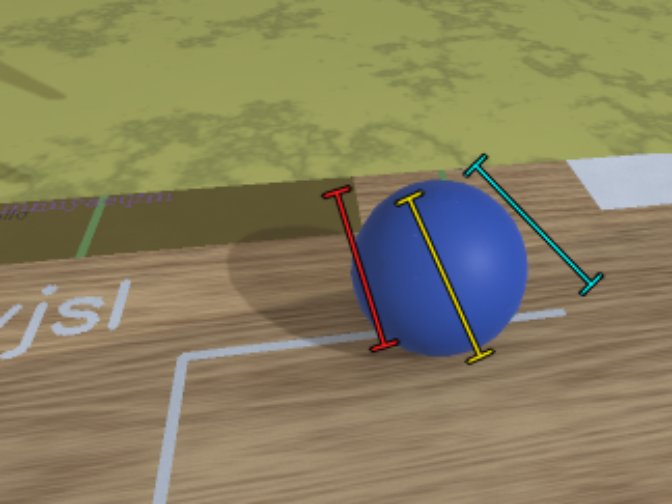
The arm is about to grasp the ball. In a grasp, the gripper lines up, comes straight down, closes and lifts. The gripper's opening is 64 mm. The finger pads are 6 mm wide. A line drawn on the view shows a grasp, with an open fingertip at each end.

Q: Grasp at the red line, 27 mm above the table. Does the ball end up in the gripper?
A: No.
